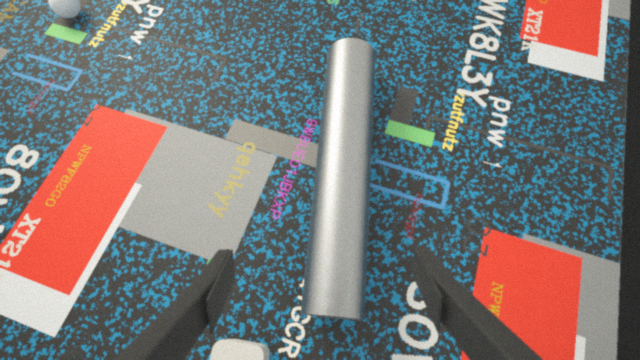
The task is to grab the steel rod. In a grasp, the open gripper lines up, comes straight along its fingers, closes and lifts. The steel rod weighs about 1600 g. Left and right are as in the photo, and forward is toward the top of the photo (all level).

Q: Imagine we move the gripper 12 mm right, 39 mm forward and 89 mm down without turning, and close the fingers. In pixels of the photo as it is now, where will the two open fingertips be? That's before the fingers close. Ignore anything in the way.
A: (289, 225) and (395, 224)

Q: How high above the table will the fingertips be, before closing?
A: 10 mm

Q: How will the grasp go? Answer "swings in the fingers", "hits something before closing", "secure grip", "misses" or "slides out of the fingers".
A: swings in the fingers

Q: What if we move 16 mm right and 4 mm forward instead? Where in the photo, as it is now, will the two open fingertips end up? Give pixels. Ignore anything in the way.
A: (275, 253) and (452, 250)

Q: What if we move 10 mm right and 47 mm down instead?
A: (276, 279) and (412, 277)

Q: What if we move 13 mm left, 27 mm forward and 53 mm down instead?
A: (237, 229) and (363, 228)
